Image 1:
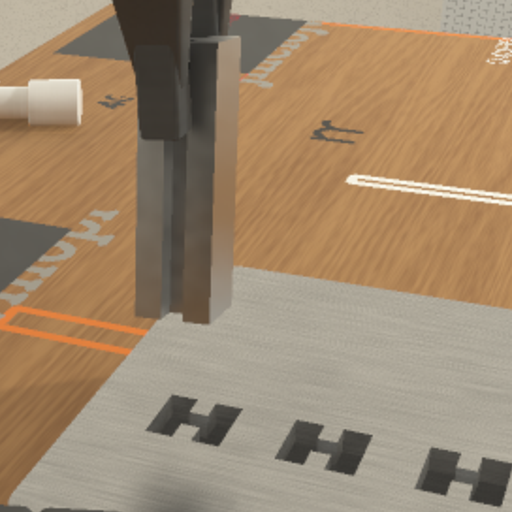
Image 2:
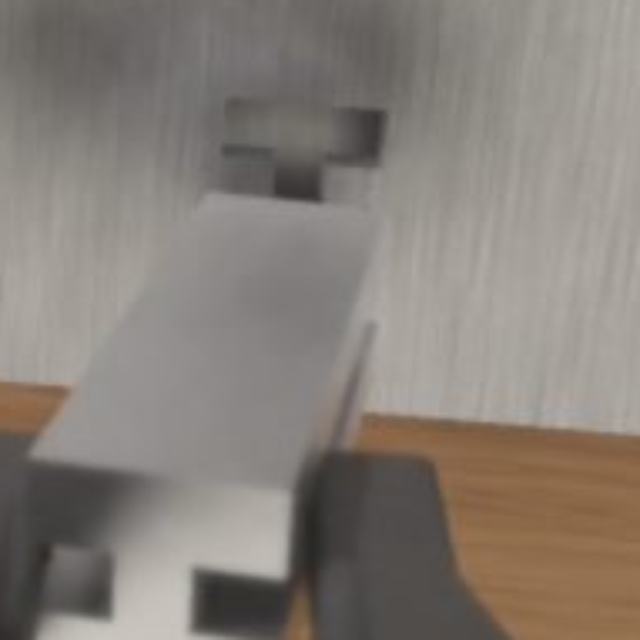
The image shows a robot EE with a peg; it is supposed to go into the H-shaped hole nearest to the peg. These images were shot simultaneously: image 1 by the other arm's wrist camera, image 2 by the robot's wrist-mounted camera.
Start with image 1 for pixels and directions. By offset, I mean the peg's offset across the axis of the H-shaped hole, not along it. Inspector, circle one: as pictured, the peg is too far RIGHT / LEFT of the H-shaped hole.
Left
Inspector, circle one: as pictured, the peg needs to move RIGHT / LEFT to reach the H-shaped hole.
Right
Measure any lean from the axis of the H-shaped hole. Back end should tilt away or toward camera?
toward
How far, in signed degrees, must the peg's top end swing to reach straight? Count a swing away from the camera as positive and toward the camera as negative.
-11°
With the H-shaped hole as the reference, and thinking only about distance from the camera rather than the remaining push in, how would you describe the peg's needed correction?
Closer to the camera
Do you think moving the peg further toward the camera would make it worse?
No
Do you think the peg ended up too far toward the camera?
No
